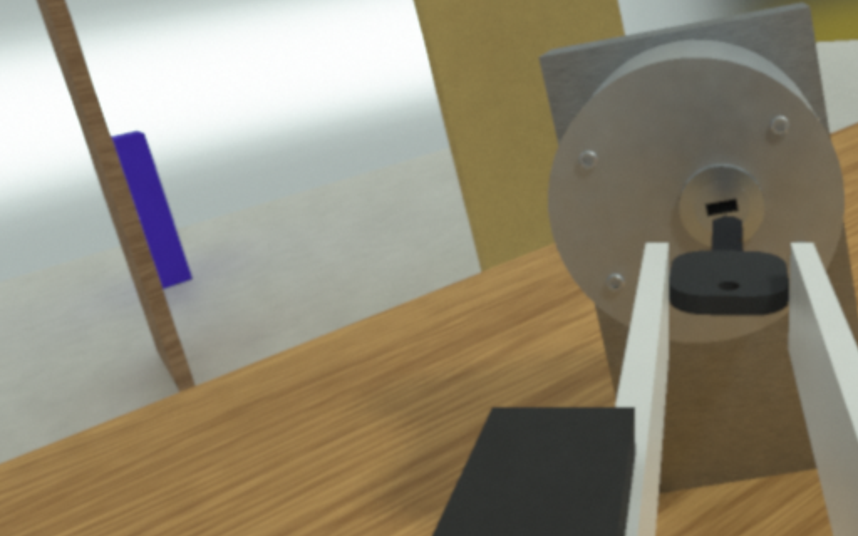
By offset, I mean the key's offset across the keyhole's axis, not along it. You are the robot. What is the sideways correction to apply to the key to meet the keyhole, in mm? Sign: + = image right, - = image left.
-1.4 mm
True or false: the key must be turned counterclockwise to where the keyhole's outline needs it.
True
